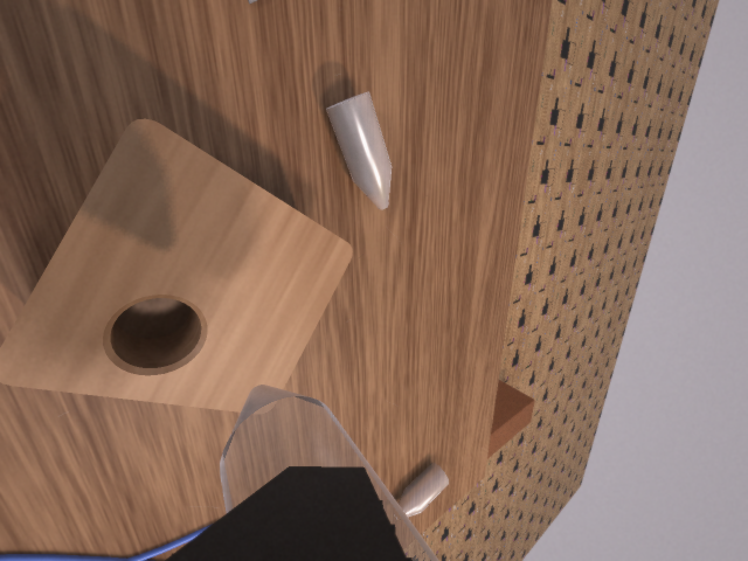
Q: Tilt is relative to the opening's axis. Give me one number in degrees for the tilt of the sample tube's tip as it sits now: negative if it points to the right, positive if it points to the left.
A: -4°

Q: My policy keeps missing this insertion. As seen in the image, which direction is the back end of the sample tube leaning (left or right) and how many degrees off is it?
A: Left, 4 degrees

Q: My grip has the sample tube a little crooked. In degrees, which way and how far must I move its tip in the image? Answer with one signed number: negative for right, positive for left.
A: 4°

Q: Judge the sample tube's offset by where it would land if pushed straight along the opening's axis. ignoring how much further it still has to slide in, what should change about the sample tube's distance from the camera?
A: make it closer

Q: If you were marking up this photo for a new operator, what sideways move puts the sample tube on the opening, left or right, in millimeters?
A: Left, 21 mm

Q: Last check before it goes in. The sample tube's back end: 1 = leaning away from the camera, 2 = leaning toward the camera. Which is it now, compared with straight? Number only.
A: 2

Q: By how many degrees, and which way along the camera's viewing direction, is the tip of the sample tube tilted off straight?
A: 4° away from the camera

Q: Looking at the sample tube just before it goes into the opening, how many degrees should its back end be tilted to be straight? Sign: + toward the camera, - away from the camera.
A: -4°
